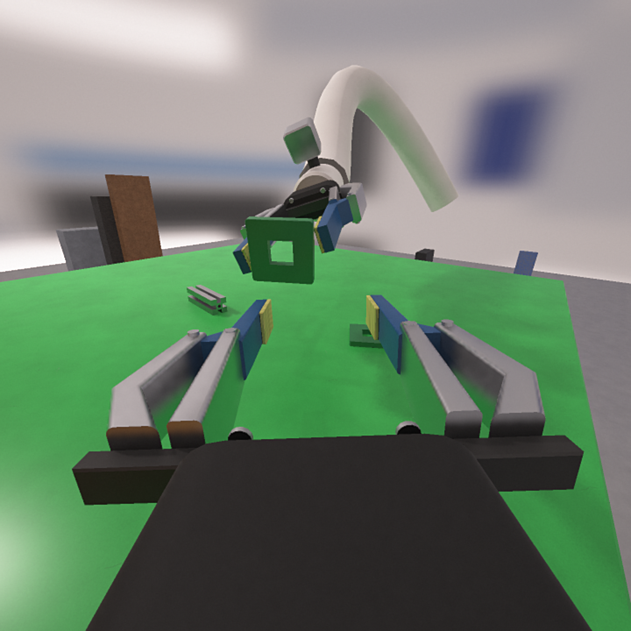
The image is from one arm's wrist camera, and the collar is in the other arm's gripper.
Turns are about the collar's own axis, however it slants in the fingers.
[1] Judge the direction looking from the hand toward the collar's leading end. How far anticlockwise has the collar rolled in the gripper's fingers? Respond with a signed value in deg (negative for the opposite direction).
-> 18.1
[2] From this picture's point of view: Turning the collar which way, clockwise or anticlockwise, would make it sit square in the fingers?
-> anticlockwise
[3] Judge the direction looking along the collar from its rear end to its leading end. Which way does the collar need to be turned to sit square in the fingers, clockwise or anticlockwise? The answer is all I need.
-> clockwise
